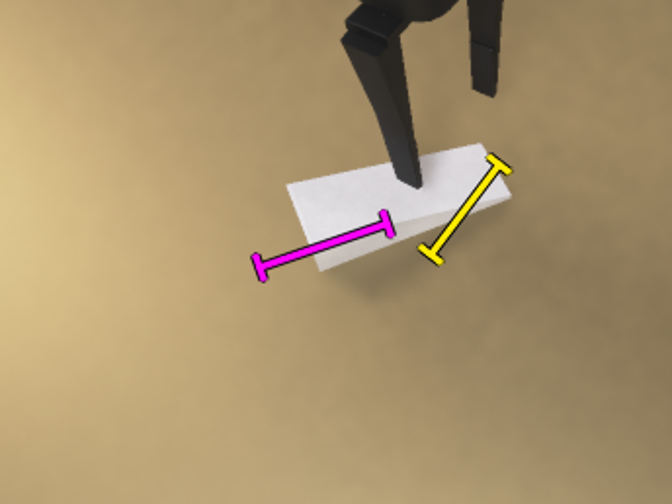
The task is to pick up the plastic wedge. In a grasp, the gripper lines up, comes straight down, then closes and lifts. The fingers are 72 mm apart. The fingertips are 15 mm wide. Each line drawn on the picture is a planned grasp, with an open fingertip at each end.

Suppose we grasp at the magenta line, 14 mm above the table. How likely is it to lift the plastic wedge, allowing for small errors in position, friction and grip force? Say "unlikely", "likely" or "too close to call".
unlikely
